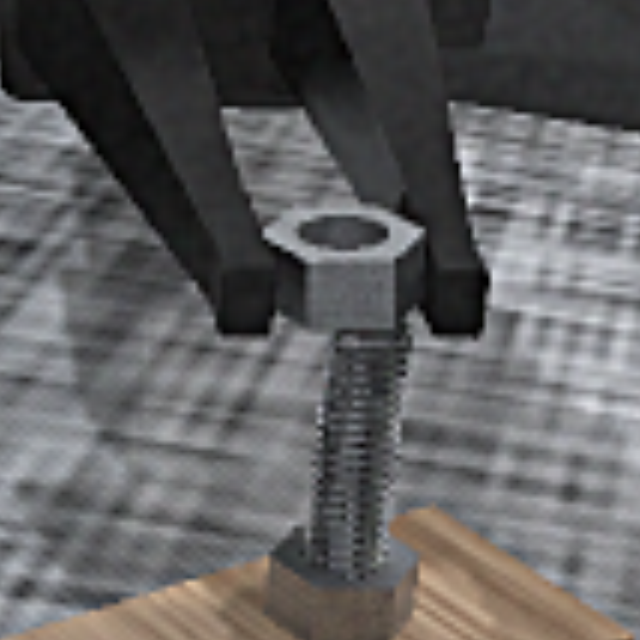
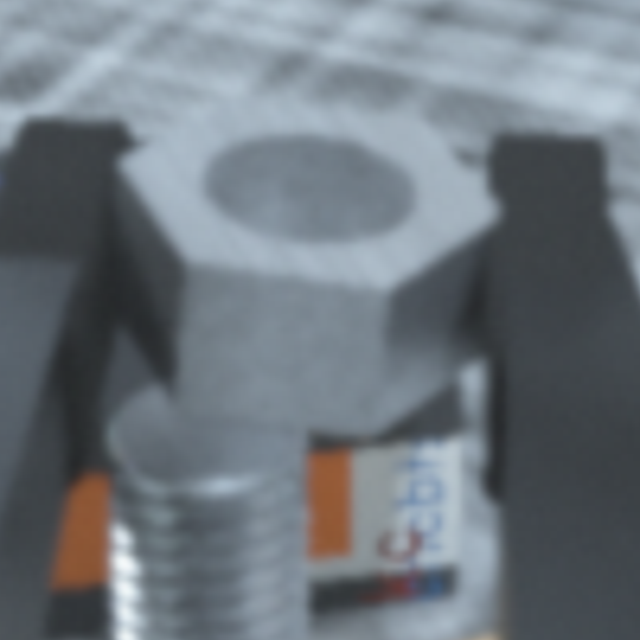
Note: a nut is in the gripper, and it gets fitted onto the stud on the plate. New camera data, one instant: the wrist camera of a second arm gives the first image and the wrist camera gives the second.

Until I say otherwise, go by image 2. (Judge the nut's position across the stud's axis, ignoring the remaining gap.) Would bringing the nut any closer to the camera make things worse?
No
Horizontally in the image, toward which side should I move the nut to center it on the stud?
The left.
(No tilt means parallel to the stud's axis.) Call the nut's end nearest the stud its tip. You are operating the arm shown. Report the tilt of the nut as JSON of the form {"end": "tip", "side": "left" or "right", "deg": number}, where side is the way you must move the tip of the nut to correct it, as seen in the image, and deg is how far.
{"end": "tip", "side": "right", "deg": 5}
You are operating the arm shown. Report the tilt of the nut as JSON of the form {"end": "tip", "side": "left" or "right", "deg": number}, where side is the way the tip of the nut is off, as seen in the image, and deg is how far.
{"end": "tip", "side": "left", "deg": 5}
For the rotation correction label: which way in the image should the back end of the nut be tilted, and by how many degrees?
Left, 5°
